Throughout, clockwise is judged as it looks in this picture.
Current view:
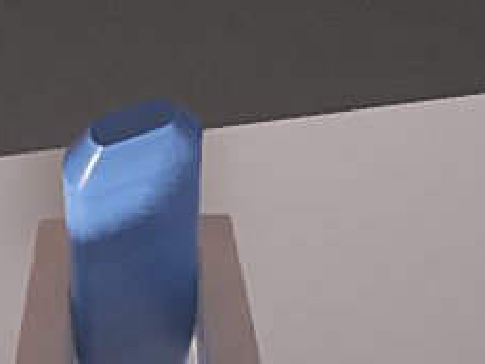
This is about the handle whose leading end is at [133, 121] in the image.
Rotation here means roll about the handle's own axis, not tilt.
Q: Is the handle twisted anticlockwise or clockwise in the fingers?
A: Anticlockwise

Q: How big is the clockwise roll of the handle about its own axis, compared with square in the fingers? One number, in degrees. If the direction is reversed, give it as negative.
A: -17
